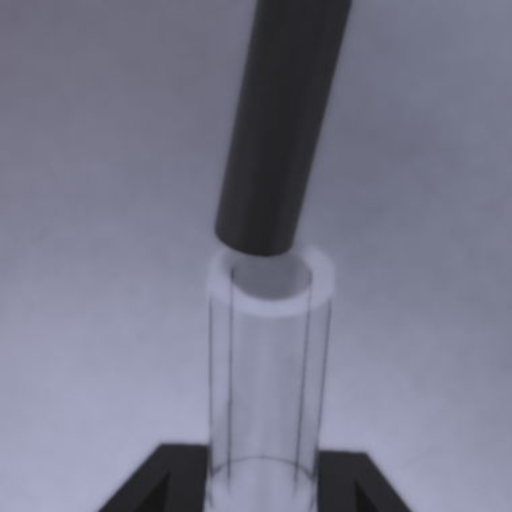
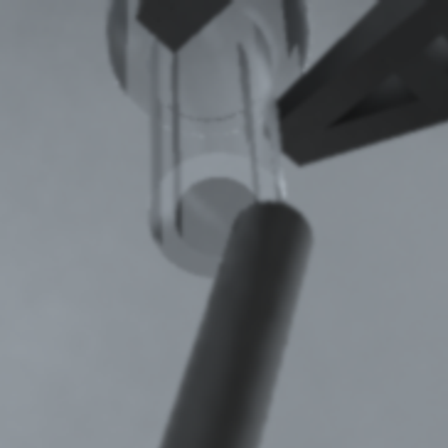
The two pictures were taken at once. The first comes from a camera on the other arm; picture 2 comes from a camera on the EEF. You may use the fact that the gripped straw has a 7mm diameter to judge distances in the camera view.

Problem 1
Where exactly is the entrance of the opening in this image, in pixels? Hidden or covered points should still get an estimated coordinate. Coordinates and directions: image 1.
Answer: (271, 274)

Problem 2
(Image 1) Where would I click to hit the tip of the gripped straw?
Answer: (253, 234)

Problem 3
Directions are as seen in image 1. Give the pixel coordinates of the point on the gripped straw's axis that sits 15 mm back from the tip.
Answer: (289, 67)

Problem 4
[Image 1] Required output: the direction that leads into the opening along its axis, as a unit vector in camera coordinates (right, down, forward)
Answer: [-0.03, 0.71, 0.70]

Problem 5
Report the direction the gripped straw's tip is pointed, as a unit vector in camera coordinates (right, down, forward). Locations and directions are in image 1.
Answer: [-0.19, 0.76, 0.62]

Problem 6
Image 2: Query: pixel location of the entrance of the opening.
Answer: (217, 216)

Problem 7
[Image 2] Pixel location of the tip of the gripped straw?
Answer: (271, 238)

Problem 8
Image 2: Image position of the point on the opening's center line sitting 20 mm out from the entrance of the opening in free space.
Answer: (224, 337)

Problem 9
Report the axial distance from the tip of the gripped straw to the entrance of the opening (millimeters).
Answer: 7.9 mm

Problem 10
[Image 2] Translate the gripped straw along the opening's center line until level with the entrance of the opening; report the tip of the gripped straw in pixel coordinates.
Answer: (267, 194)

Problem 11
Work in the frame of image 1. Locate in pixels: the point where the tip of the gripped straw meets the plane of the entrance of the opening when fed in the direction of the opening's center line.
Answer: (251, 305)

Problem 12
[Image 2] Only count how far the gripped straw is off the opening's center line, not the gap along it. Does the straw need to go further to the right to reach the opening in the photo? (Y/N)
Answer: N

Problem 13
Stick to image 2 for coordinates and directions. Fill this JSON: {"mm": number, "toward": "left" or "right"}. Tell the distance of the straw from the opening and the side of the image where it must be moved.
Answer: {"mm": 4.5, "toward": "left"}

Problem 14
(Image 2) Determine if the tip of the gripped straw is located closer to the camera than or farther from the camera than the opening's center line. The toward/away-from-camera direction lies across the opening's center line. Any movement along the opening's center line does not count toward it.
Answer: Closer

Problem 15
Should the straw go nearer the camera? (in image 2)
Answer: No

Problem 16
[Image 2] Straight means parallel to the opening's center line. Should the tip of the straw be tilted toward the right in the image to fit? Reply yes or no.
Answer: no

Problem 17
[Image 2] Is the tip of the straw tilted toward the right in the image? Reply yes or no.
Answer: yes

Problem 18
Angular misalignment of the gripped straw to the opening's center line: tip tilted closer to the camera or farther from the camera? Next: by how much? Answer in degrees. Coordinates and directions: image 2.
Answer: Farther, 3°

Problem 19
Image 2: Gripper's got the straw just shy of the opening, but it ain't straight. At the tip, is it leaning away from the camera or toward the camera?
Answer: Away
